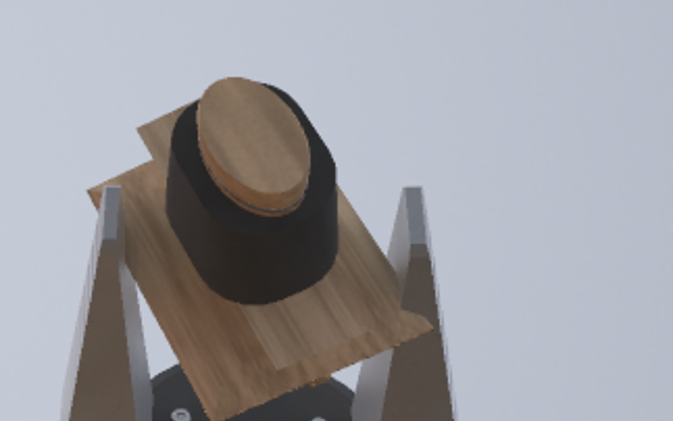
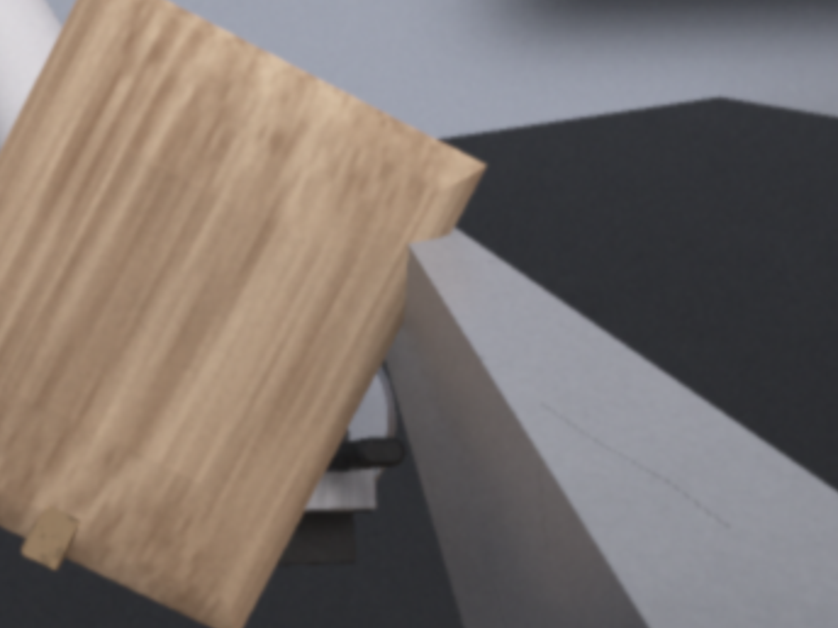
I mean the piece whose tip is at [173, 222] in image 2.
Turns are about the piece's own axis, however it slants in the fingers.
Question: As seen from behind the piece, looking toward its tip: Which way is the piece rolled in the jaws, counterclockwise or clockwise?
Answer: Clockwise
